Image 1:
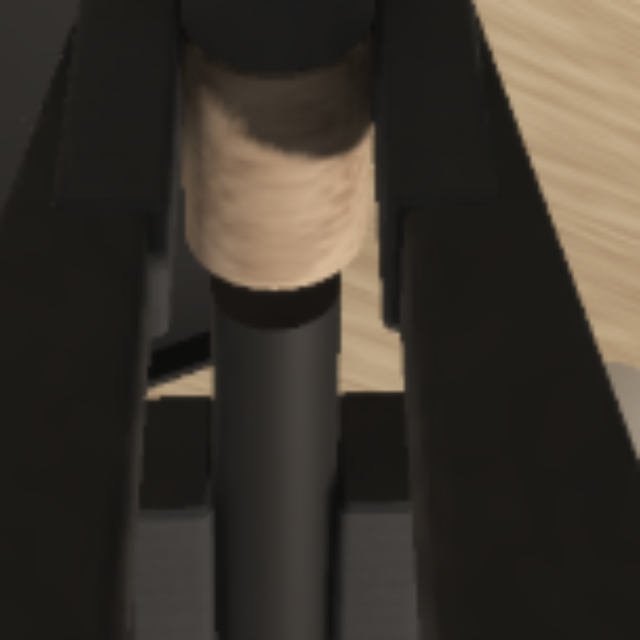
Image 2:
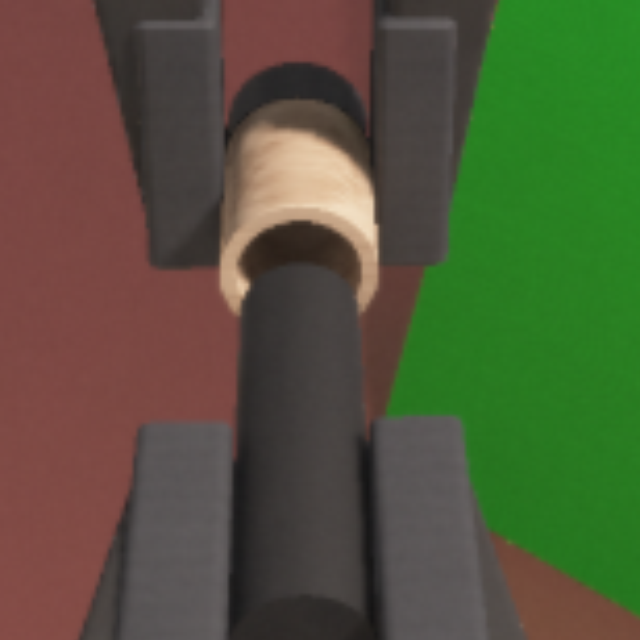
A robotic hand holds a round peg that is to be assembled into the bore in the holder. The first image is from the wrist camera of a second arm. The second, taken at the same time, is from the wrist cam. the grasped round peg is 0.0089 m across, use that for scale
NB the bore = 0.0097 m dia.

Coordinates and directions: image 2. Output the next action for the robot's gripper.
It's lined up and straight, so guide it straight in.
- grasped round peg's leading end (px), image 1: [276, 280]
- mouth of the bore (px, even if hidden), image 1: [276, 222]
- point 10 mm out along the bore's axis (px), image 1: [276, 332]
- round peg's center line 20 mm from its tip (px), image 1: [275, 488]
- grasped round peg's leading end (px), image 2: [299, 313]
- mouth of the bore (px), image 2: [299, 273]
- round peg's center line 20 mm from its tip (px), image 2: [301, 491]
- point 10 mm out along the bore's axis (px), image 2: [299, 351]
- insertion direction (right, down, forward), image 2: [-0.09, -0.48, 0.87]
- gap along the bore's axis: 5.2 mm
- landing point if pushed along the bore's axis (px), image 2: [299, 273]
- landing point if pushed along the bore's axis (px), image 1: [276, 222]
